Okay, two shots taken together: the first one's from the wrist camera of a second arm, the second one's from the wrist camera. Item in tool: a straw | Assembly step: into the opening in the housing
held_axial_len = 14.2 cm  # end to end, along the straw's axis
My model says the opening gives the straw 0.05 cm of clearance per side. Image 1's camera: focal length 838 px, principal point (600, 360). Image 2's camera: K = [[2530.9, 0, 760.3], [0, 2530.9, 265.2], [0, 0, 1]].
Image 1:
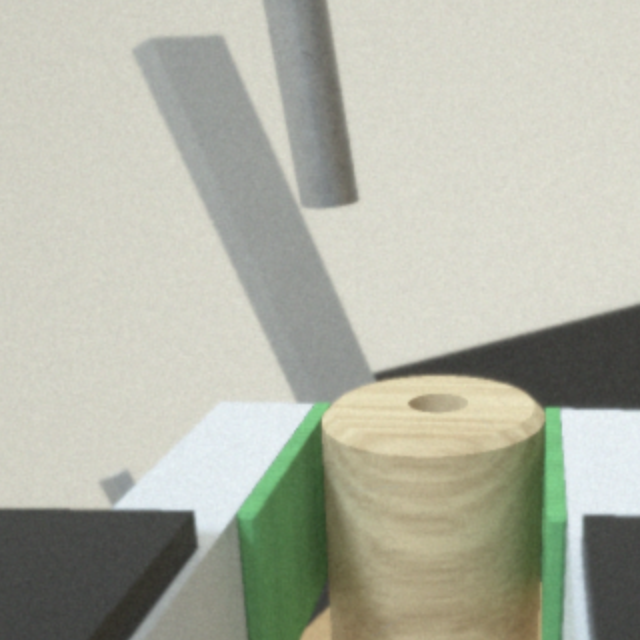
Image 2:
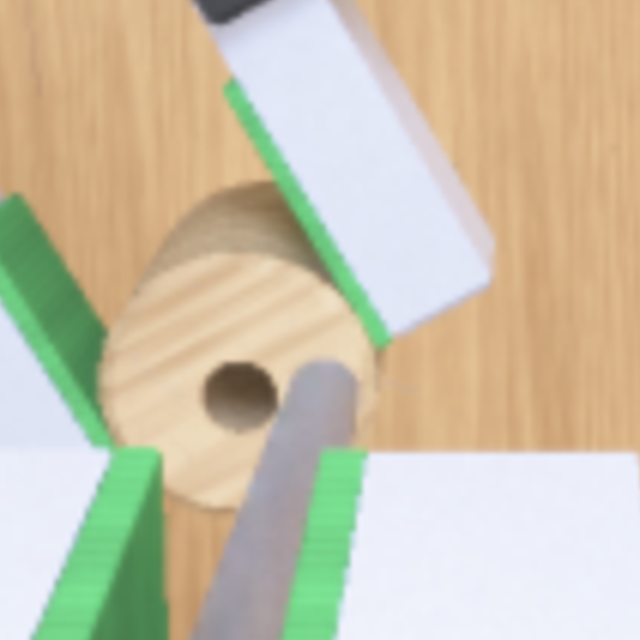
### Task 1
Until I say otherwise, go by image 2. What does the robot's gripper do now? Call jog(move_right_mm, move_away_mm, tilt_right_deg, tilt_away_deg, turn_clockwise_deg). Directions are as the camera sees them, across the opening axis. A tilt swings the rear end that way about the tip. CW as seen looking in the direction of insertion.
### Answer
jog(-7.8, 10.2, 1, 9, 0)

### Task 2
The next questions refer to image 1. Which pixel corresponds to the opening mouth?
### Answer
(438, 402)

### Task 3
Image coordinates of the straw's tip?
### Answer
(330, 202)

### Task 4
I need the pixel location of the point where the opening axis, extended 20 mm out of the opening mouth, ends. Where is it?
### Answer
(437, 253)

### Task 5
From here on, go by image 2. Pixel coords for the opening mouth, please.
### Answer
(239, 397)

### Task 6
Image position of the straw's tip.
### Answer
(323, 394)

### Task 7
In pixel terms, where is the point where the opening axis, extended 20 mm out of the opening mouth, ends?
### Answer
(220, 453)

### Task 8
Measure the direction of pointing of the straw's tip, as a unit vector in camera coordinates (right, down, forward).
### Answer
[-0.14, -0.07, 0.99]

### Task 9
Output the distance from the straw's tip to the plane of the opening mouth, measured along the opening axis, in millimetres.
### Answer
25.9

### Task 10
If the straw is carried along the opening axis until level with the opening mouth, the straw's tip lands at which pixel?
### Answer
(339, 327)

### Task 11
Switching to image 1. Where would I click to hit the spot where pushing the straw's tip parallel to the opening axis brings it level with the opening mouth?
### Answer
(338, 404)
